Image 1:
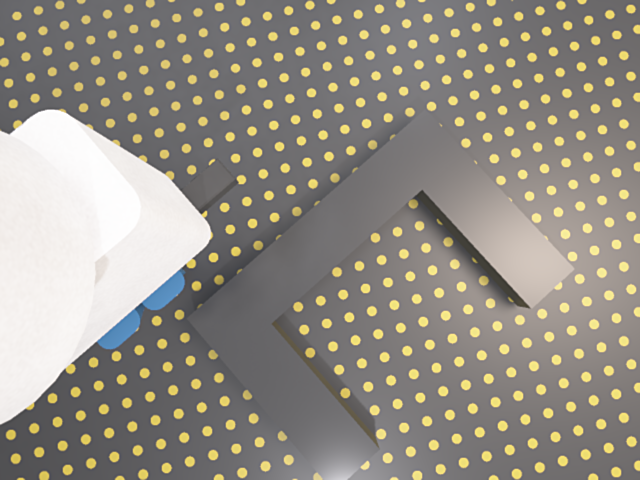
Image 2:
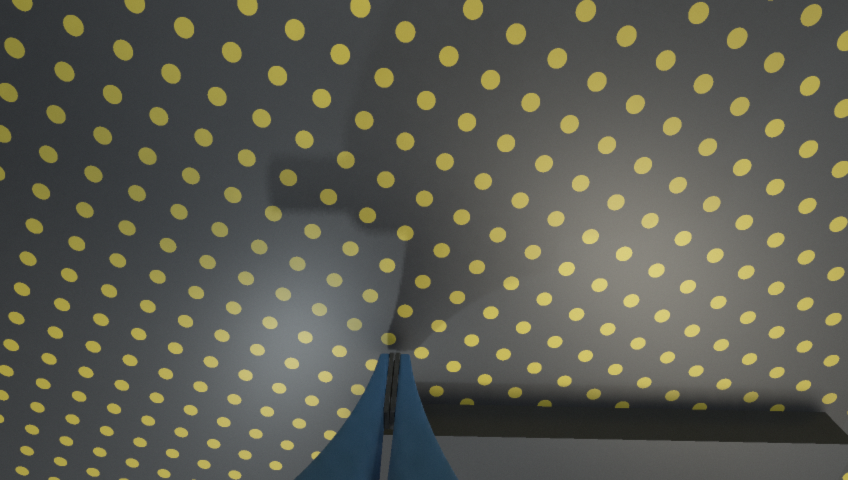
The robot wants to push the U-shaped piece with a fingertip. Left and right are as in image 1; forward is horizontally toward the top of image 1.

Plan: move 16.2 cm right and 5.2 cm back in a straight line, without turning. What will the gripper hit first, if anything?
The U-shaped piece
